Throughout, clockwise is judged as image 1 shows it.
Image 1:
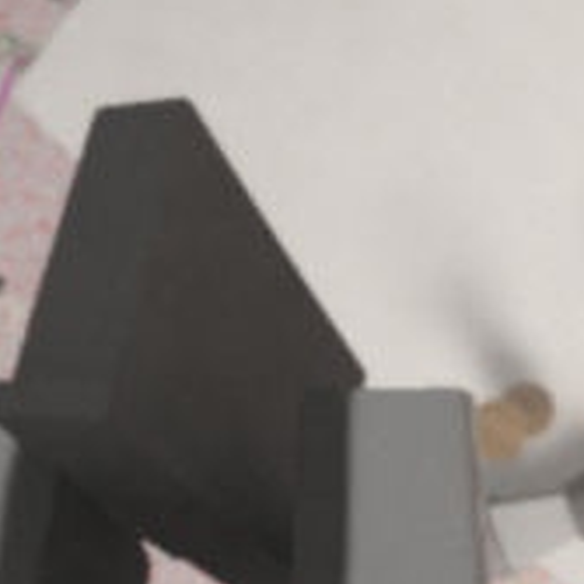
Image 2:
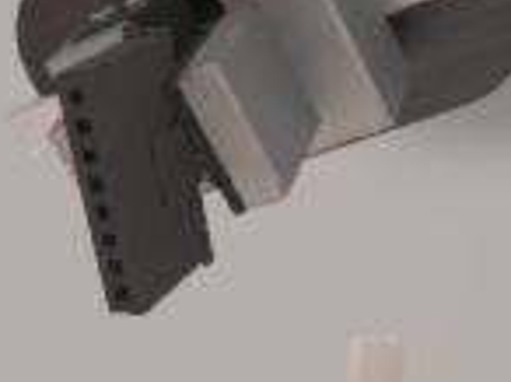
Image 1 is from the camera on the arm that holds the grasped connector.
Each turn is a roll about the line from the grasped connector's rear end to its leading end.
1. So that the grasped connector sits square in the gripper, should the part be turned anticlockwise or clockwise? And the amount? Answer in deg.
clockwise, 15°
